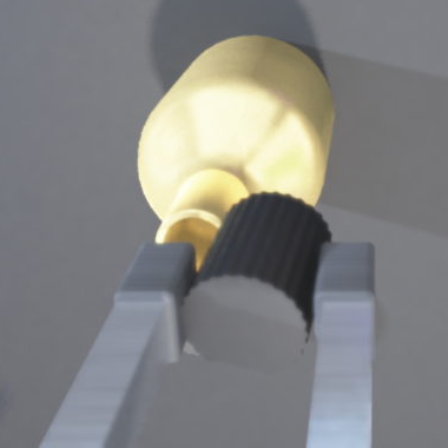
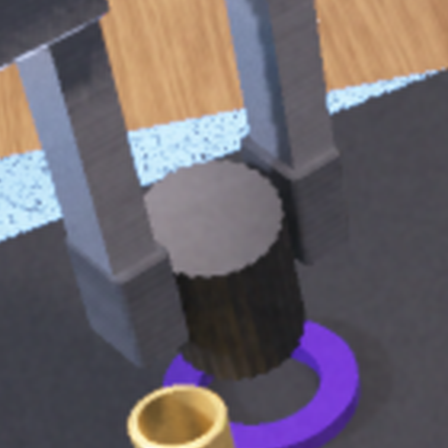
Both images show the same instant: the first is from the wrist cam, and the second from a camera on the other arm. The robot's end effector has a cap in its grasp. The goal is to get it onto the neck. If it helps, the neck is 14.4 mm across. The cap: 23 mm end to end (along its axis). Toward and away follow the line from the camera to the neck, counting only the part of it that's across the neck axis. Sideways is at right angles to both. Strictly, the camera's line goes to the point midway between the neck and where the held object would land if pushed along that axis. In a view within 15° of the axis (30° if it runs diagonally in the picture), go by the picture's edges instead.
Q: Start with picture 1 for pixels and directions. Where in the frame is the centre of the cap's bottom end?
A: x=277, y=238
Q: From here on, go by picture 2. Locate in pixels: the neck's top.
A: x=177, y=417
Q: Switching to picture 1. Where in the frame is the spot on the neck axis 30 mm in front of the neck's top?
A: x=151, y=340
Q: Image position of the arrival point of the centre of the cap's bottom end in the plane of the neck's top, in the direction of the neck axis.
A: x=280, y=225
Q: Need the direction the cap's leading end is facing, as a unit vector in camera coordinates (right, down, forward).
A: [0.12, -0.45, 0.89]
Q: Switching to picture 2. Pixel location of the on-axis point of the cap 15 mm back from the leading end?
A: x=220, y=255
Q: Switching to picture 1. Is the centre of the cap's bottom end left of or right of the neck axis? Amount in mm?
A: 13.5 mm right
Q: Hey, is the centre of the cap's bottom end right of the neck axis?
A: yes
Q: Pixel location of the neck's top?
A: x=194, y=246
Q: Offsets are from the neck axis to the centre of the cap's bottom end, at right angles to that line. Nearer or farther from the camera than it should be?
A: nearer
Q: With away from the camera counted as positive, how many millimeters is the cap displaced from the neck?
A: -9.6 mm
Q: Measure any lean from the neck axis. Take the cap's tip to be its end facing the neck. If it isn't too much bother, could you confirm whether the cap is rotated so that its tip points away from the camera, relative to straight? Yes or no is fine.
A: No
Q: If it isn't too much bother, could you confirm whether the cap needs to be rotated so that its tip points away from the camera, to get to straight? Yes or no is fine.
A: Yes
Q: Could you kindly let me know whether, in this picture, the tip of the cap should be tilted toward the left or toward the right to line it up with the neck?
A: The tip should be tilted toward the left.
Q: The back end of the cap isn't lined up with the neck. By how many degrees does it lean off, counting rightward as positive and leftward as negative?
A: -3°
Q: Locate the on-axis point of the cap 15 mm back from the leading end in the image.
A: x=255, y=294
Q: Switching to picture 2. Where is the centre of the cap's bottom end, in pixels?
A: x=238, y=324
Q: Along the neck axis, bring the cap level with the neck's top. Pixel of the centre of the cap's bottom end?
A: x=245, y=351
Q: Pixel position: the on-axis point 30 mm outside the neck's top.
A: x=127, y=247
